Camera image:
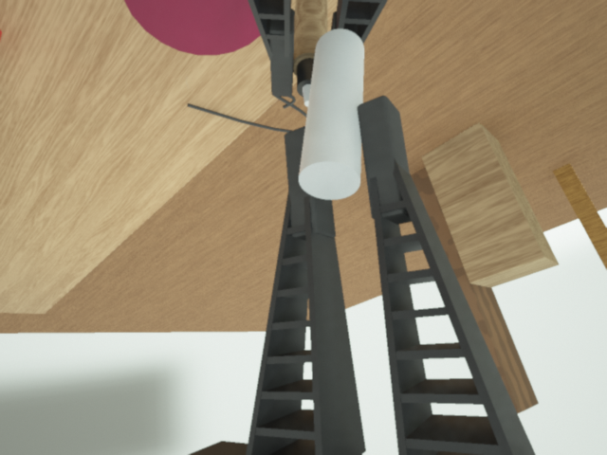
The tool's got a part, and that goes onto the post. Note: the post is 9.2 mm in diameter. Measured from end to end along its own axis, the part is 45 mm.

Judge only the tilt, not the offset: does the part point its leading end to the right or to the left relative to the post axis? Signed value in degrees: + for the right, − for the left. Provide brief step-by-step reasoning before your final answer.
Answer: Leading end at x=339, y=51
30 mm back along its center line: x=333, y=130
If it were straight, that would be at x=341, y=138
The difference has a component of 8.5 px to the left
At about 4.21 px/mm, that's 8.5 / 4.21 = 2.0 mm
Its rear end leans asin(2.0 / 30) = 4° that way, so its leading end points to the right
So: 4
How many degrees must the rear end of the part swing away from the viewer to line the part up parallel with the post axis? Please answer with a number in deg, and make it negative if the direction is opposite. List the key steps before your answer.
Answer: Leading end at x=339, y=51
30 mm back along its center line: x=333, y=130
If it were straight, that would be at x=341, y=138
The difference has a component of 7.4 px toward the viewer
At about 2.72 px/mm, that's 7.4 / 2.72 = 2.7 mm
Its rear end leans asin(2.7 / 30) = 5° that way, so its leading end points away from the viewer
So: 5
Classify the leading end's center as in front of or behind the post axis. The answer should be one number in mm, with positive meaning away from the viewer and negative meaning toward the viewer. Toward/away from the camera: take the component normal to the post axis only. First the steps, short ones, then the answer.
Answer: Leading end at x=339, y=51, post at x=308, y=103
Gap along the axis ≈ 1.6 mm
Pushed straight on, it lands at x=339, y=47
Its miss has a component of 55.9 px toward the viewer
Scale that way ≈ 2.58 px/mm
Offset = 55.9 / 2.58 = 21.7 mm
So: -21.7
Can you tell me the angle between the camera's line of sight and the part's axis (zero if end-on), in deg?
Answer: 35°
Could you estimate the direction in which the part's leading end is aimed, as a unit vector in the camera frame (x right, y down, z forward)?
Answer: [0.10, -0.85, 0.51]
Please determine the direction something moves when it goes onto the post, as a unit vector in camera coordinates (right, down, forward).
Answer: [0.03, -0.90, 0.44]
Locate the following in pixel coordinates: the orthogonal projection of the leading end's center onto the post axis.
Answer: x=308, y=107
